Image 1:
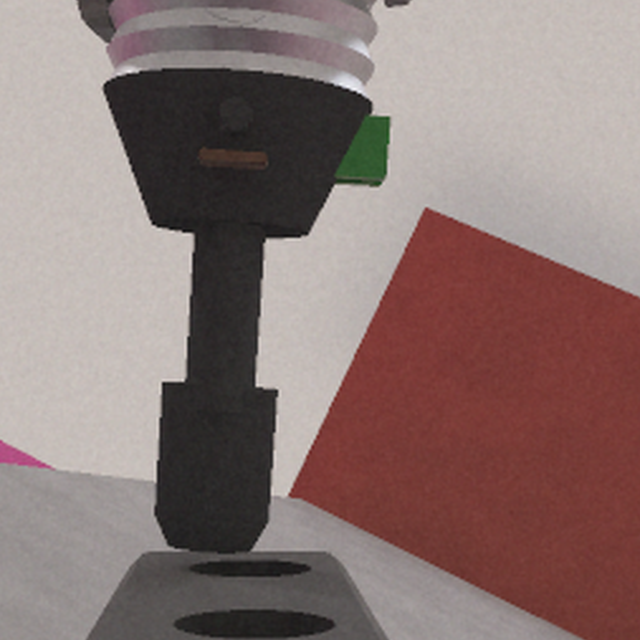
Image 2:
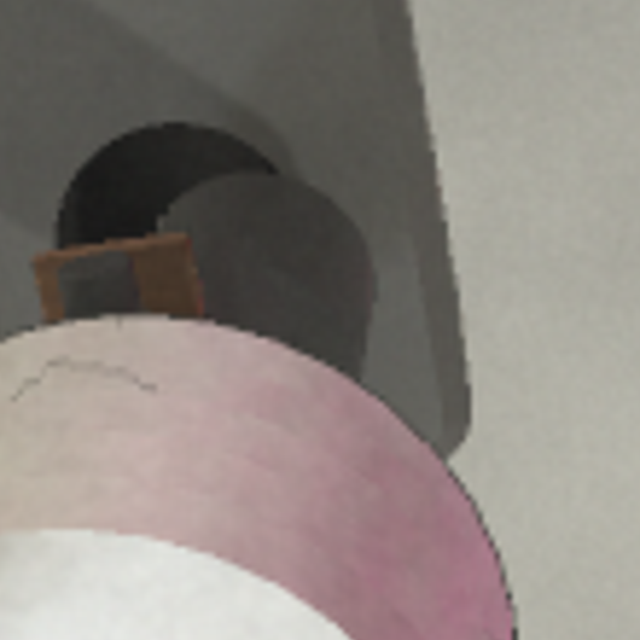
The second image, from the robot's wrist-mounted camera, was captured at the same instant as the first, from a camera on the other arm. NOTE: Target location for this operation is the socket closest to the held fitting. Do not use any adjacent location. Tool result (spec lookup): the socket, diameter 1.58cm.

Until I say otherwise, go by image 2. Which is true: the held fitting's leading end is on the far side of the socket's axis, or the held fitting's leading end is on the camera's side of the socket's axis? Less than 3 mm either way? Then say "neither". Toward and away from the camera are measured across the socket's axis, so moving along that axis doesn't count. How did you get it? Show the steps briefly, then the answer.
Image 2: tip at [261, 265], socket at [178, 241]
Image 1: tip at [209, 546], socket at [250, 568]
Let g be the gap along the axis, d the offset away from image 2's camera, and s the offset to the right in image 2
s ≈ 5.4 mm
In image 2 it looks 0.7 mm out along the axis: 0.32 g + 0.95 d - 0.04 s = 0.7
In image 1 it looks 2.7 mm out along the axis: 0.99 g + 0.13 d + 0.04 s = 2.7
Solving: g = 2.5 mm, d = 0.1 mm
=> neither
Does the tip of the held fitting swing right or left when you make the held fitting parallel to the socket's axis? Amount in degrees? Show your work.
Tip at [261, 265]
50 mm back along its center line: [165, 606]
If it were straight, that would be at [237, 612]
The difference has a component of 72.2 px left
At about 21.3 px/mm, that's 72.2 / 21.3 = 3.4 mm
Its tail end leans asin(3.4 / 50) = 4° that way, so its tip points right
=> Left, 4°
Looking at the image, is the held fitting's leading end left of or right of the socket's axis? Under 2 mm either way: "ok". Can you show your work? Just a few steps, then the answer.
Tip at [261, 265], socket at [178, 241]
Gap along the axis ≈ 2.5 mm
Pushed straight in, it lands at [262, 252]
Its miss has a component of 84.9 px right
Scale that way ≈ 15.73 px/mm
Offset = 84.9 / 15.73 = 5.4 mm
=> Right
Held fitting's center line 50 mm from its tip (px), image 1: [235, 143]
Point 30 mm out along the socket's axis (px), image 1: [250, 328]
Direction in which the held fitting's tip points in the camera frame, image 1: [-0.07, 0.99, 0.14]
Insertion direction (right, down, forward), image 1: [0.00, 0.99, 0.12]
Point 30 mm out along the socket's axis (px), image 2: [151, 417]
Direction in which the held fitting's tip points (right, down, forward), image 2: [0.15, -0.32, 0.94]
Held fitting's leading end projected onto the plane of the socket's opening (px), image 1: [209, 566]
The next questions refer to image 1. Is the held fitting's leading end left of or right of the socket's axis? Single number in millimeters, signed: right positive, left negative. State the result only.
-5.1
